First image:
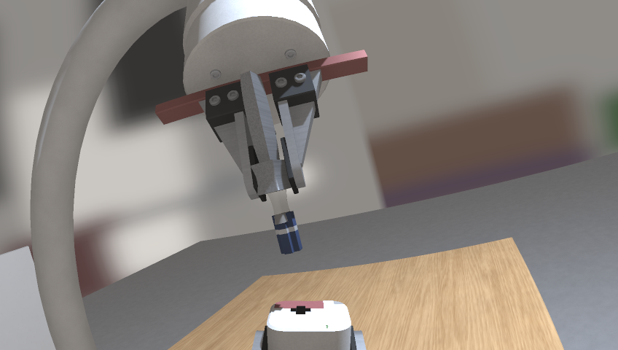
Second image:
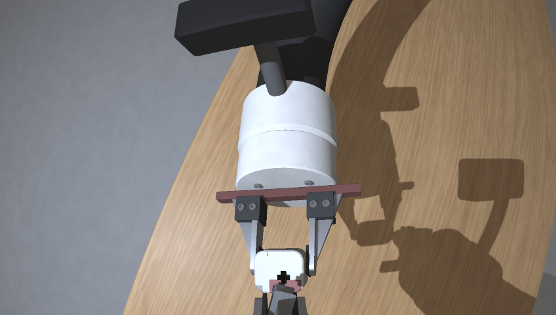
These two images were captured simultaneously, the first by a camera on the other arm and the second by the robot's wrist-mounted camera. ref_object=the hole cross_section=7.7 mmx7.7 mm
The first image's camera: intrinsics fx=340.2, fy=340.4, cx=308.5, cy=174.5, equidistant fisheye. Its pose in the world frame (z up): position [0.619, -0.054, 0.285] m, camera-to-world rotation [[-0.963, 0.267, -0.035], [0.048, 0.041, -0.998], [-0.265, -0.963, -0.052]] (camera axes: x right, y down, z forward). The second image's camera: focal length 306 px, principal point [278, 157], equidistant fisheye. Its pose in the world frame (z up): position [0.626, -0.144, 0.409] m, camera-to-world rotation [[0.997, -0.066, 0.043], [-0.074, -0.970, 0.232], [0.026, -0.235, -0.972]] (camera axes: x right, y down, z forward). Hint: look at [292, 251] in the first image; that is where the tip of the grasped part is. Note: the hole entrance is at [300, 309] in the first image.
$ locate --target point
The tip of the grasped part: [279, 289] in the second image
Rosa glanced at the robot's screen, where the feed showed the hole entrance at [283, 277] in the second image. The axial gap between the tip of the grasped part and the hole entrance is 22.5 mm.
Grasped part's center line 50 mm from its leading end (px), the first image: [260, 119]
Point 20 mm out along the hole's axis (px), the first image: [300, 259]
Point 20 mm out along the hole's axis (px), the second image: [275, 284]
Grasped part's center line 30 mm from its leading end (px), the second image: [280, 308]
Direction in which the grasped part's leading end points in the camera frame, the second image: [0.00, 0.15, 0.99]
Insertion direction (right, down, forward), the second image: [0.24, 0.20, 0.95]
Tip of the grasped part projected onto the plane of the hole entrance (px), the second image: [288, 281]
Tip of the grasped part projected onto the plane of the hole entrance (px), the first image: [292, 307]
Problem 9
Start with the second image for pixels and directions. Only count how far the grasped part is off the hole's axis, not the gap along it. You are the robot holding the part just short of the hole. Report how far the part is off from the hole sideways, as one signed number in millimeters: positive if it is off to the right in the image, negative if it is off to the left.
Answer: +3.2 mm
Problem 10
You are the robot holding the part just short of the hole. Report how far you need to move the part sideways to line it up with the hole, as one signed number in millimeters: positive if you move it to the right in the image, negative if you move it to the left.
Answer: -3.2 mm
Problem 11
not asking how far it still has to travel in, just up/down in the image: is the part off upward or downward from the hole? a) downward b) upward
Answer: a
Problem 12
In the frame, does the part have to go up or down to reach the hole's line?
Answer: It has to go up in the frame.
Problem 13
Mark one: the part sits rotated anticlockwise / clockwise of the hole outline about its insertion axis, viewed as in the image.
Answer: clockwise
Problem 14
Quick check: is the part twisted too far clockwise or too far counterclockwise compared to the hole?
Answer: clockwise
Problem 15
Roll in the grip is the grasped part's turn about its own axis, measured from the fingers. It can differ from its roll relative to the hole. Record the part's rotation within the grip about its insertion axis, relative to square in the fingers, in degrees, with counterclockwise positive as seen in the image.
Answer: -16°
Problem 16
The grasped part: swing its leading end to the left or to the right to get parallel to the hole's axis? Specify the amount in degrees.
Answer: Right, 14°
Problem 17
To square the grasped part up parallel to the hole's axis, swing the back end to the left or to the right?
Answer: Left
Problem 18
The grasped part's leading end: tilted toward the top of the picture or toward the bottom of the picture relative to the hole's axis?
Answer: Up
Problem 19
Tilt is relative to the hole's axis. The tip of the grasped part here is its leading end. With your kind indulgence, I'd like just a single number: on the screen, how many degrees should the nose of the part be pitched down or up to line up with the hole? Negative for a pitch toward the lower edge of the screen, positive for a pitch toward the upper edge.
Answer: -3°
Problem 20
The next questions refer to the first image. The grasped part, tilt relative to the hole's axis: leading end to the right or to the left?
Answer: Right
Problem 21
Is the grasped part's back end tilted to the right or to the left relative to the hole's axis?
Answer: Left
